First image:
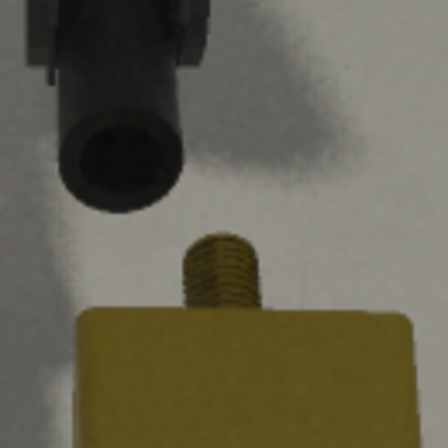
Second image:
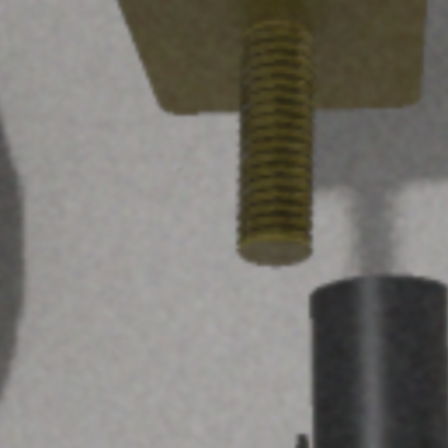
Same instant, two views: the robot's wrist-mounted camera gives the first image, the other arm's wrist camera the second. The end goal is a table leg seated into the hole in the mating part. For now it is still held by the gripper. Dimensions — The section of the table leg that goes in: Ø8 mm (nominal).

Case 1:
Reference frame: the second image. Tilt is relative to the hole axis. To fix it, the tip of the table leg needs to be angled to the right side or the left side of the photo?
It needs to be angled to the right side.
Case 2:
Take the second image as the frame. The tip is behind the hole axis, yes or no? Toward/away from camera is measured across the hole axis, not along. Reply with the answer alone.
yes
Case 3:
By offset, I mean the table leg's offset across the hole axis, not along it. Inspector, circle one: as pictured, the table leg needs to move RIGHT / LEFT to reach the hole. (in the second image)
Right
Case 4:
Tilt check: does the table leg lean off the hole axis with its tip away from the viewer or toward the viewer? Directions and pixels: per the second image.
toward
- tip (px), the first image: [220, 259]
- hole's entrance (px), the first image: [120, 161]
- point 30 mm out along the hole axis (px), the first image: [132, 358]
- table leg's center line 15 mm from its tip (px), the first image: [226, 364]
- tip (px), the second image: [274, 254]
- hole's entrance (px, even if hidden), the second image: [379, 294]
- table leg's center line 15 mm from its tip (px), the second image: [276, 111]
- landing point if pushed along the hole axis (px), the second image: [275, 318]
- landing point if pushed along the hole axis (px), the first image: [215, 220]
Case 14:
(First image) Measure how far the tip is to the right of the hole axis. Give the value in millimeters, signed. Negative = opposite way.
9.3
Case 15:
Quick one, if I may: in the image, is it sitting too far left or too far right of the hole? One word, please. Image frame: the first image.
right
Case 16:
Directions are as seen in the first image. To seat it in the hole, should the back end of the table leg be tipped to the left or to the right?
right
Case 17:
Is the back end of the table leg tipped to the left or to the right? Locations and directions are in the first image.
left
